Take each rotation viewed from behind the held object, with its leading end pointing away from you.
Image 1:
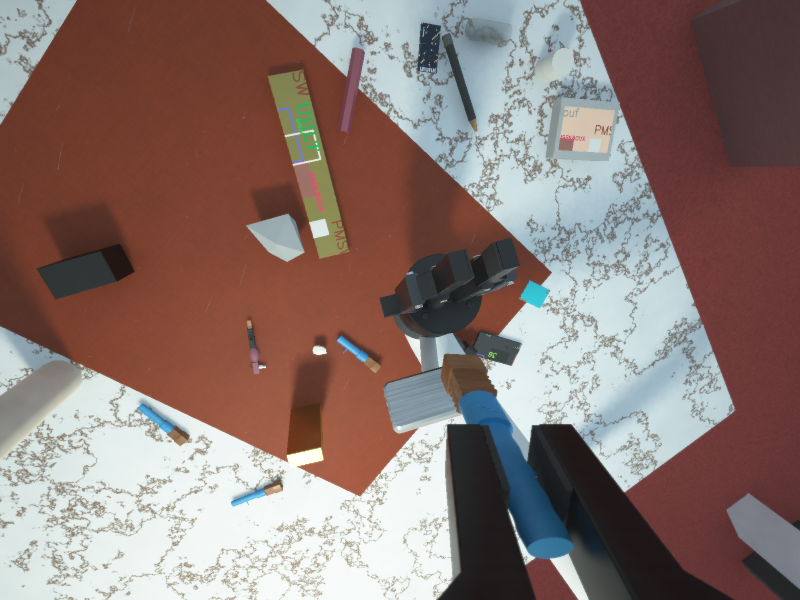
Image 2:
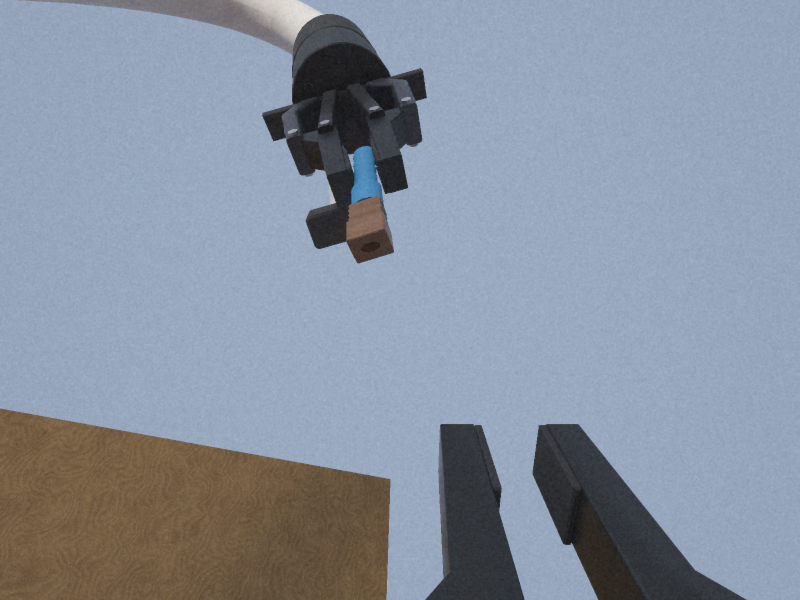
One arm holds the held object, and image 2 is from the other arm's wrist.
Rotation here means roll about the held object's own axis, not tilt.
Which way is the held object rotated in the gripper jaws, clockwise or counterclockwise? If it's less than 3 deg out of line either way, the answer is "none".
clockwise
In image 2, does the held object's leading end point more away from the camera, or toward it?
toward
